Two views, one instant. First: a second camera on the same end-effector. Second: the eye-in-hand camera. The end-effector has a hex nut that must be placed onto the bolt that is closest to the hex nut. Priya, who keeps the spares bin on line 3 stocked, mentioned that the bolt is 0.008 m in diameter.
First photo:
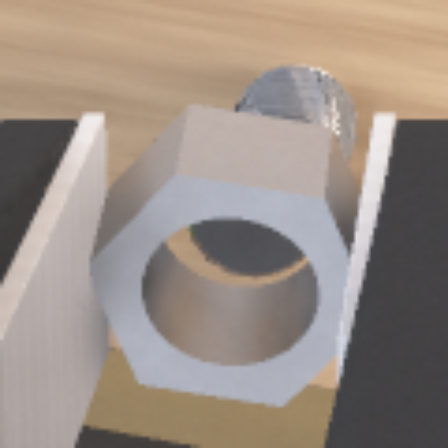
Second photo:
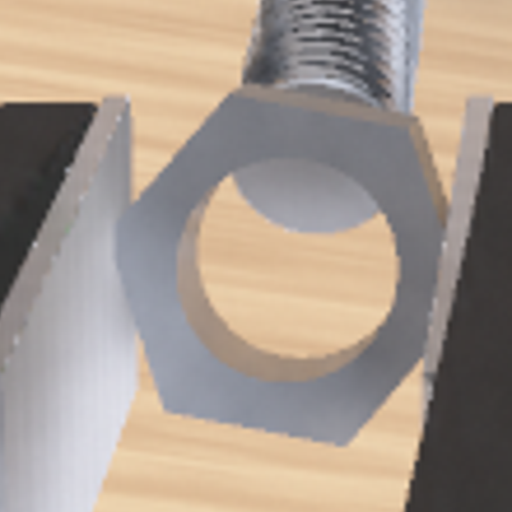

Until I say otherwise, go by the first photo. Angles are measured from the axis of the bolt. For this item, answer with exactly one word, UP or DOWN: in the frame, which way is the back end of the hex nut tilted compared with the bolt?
DOWN
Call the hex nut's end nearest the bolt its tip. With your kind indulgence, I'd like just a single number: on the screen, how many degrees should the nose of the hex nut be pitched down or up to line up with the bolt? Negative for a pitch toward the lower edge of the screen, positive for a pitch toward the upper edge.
-22.0°
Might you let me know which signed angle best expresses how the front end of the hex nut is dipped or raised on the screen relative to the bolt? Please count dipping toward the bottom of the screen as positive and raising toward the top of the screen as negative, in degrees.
-22.0°
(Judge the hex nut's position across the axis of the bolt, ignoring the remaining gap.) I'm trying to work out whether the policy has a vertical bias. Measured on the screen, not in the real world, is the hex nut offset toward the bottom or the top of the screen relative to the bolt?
Top
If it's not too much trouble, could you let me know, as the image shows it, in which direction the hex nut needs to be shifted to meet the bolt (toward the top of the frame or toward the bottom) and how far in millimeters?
Toward the bottom of the frame, 1 mm
